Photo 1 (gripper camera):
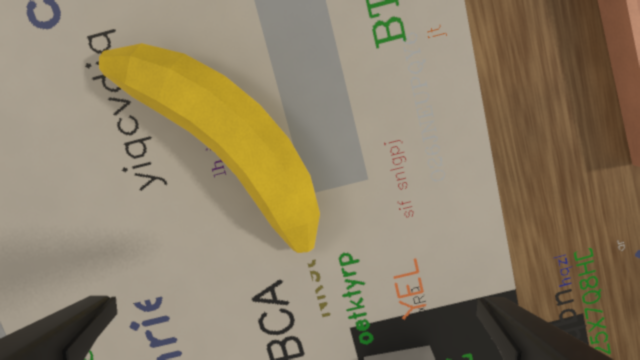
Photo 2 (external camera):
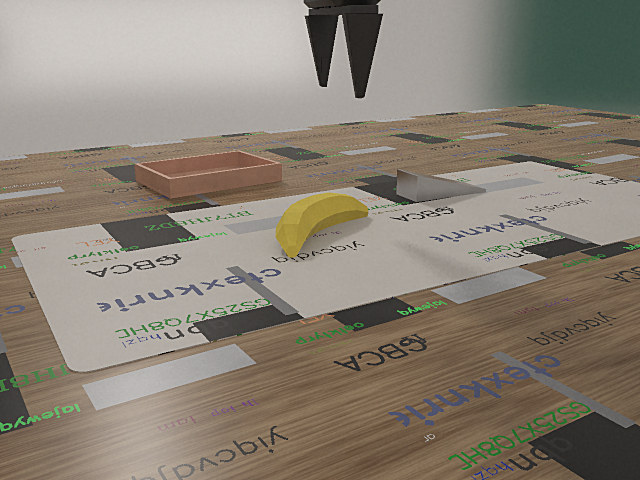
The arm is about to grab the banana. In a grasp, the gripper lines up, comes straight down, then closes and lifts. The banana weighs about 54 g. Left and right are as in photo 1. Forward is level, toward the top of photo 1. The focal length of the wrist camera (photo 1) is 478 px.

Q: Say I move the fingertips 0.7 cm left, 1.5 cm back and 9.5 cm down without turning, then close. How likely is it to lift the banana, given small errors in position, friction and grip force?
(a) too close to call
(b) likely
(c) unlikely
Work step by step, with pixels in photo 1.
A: Open fingertips: (188, 238) and (392, 238)
Their height above the table: 1.3 cm
Way in: clear.
The fingers overlap it by 0.4 cm from their tips.
They meet a corner or a slope.
That's too steep for friction to hold.
Answer: c

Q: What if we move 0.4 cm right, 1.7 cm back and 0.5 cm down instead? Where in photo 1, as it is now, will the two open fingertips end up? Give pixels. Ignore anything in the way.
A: (143, 351) and (478, 352)

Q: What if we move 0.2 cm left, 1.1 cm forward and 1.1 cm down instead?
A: (121, 251) and (458, 252)

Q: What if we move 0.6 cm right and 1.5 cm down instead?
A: (158, 280) and (479, 281)

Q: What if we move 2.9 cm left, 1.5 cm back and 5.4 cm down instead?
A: (102, 274) and (351, 275)
